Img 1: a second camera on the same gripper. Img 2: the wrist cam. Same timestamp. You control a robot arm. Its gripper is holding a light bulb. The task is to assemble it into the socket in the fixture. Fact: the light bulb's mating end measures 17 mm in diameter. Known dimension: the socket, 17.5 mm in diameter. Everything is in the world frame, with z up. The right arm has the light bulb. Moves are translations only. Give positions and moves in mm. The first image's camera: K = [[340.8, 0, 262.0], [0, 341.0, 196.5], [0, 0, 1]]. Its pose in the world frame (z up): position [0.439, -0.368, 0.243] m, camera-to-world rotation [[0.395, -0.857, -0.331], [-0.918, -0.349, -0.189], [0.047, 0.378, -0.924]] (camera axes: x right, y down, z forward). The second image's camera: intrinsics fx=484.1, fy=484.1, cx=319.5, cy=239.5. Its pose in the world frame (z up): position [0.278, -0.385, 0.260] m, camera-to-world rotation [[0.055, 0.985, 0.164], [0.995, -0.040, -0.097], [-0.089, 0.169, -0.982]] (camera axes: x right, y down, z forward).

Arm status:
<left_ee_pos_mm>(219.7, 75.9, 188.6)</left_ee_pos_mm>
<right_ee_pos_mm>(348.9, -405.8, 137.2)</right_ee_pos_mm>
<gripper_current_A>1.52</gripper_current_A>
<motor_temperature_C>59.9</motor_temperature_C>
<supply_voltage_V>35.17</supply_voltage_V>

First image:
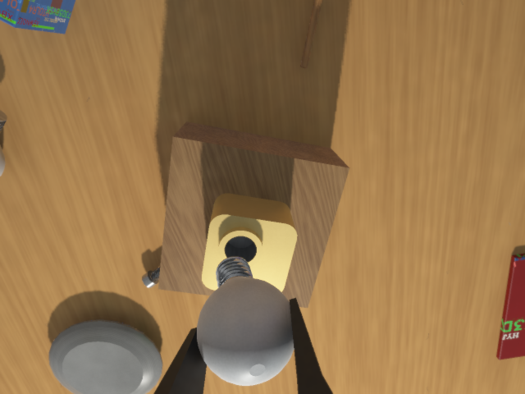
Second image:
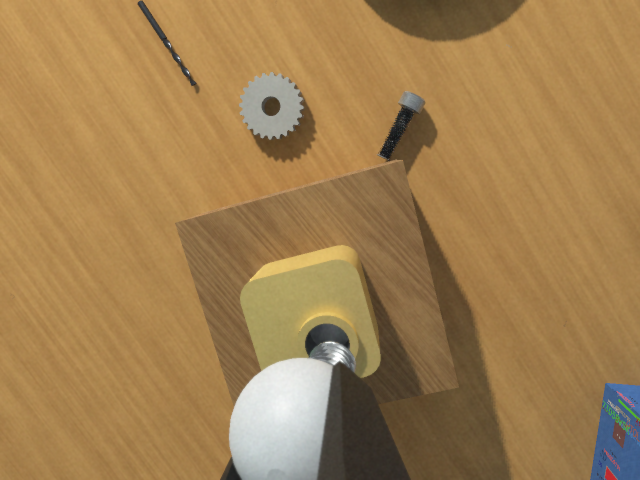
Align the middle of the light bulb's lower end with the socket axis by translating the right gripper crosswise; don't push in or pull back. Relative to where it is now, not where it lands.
(1.1, -3.4, 0.0)
